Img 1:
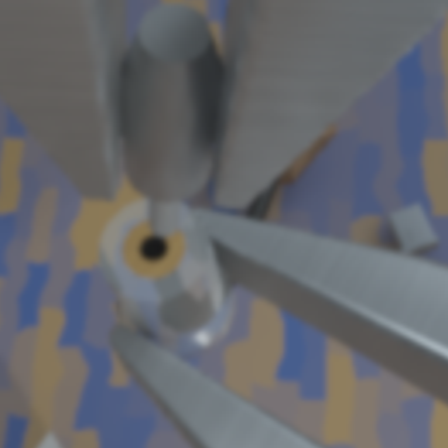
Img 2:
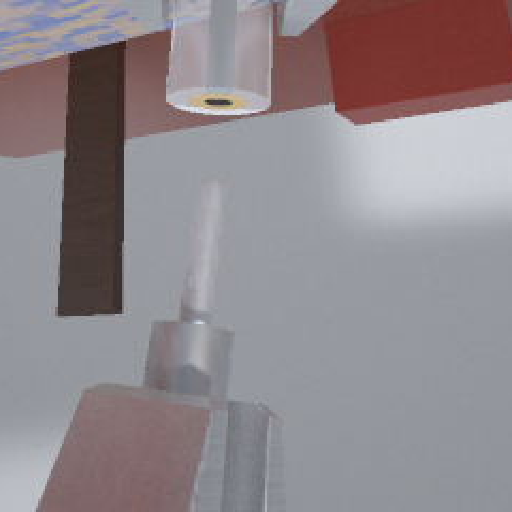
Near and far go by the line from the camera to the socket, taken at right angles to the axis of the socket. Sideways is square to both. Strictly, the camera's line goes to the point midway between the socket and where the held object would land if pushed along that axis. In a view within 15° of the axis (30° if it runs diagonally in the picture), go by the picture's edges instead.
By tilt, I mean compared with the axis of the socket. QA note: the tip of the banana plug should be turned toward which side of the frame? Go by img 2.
Left
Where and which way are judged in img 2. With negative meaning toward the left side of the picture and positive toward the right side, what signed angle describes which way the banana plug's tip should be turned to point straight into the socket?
-5°
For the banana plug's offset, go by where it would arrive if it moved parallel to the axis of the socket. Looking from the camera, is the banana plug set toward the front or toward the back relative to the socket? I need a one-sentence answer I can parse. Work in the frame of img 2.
It is set toward the front.
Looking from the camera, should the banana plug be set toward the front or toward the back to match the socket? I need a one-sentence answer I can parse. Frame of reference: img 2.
It should be set toward the back.
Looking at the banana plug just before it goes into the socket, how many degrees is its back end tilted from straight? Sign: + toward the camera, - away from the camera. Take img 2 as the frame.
+9°
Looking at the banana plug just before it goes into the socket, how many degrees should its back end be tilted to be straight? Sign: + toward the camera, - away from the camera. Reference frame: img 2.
-9°
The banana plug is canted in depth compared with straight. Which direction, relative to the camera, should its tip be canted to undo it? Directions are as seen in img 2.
Toward the camera
